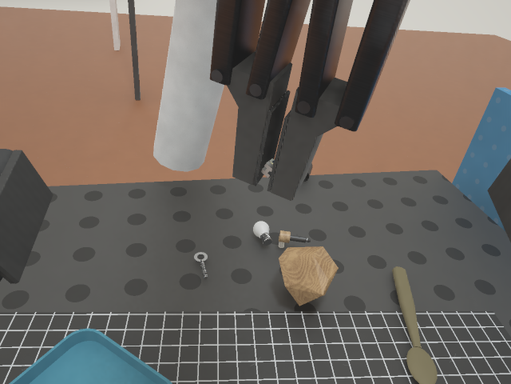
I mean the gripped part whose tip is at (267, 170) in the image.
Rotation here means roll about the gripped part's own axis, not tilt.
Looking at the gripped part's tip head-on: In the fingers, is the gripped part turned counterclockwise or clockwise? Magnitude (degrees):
clockwise, 19°

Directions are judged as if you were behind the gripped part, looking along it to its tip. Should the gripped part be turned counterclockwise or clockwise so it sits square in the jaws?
clockwise
